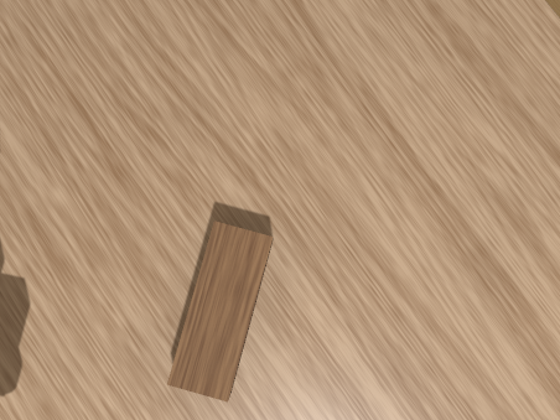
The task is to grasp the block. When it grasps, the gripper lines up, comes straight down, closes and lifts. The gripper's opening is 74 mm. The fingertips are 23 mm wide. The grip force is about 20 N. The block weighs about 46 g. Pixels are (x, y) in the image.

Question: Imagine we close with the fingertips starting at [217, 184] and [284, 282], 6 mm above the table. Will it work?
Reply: No.
